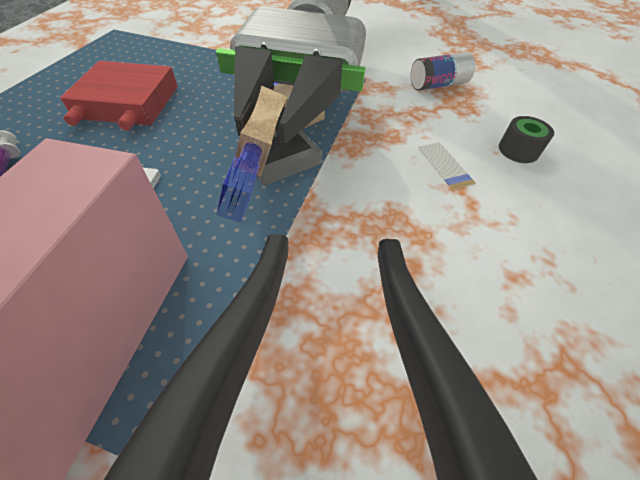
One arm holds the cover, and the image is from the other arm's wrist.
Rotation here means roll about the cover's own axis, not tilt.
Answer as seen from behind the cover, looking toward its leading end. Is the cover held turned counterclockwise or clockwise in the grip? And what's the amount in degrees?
19° counterclockwise

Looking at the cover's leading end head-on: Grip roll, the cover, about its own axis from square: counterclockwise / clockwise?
Clockwise

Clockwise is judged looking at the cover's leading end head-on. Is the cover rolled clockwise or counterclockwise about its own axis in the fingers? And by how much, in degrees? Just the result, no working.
19° clockwise

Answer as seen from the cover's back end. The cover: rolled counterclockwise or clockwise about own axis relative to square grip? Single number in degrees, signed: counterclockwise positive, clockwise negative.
19
